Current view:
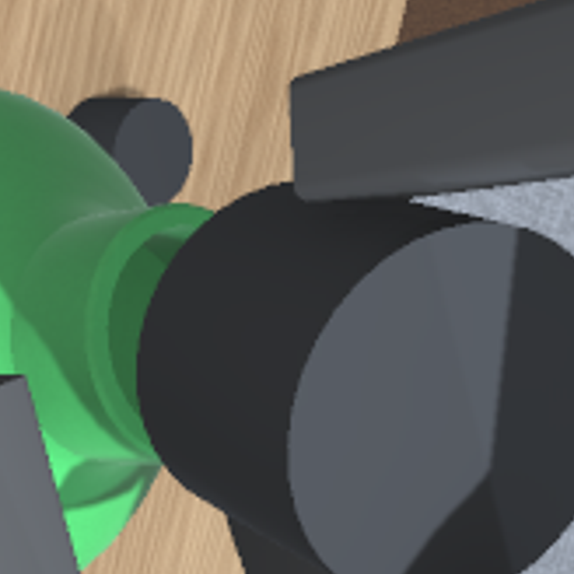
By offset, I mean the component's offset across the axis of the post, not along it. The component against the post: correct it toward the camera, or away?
away
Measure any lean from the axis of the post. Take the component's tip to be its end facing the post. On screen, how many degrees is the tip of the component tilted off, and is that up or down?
15°, up
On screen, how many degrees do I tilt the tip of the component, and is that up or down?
15°, down
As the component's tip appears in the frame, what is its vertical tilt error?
Tip tilted up
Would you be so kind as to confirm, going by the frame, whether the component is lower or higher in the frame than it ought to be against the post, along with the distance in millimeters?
Lower, 2.0 mm
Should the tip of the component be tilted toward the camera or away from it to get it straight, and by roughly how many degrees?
Toward the camera, 12°
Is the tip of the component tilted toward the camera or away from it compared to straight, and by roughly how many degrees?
Away from the camera, 12°
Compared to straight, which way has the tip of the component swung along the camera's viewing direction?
Away from the camera
